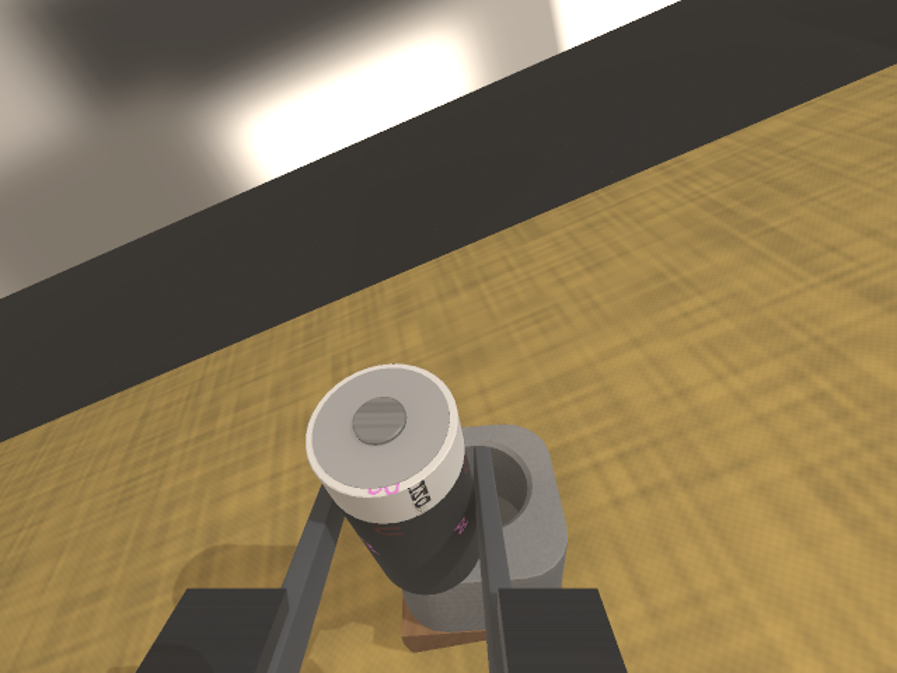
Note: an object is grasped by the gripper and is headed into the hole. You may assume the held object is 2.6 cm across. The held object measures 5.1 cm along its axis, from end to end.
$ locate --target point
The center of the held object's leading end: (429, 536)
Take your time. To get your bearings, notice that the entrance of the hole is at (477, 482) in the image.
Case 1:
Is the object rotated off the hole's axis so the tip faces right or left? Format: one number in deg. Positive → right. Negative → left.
5
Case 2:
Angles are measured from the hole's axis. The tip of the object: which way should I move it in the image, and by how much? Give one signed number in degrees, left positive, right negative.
5°
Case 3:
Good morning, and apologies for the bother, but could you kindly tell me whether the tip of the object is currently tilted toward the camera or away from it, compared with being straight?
Away
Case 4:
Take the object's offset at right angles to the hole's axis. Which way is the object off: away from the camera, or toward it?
toward
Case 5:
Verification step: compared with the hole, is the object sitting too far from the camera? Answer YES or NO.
NO
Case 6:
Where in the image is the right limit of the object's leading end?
(483, 528)
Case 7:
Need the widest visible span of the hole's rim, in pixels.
100 px
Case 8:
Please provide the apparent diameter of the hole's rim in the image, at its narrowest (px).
85 px
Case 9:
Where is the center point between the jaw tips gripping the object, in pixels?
(413, 464)
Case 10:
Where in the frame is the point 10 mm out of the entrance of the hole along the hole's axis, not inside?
(475, 459)
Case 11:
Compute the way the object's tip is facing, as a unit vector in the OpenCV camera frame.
[0.14, 0.67, 0.73]
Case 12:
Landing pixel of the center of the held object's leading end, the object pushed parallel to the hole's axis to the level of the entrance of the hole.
(432, 549)
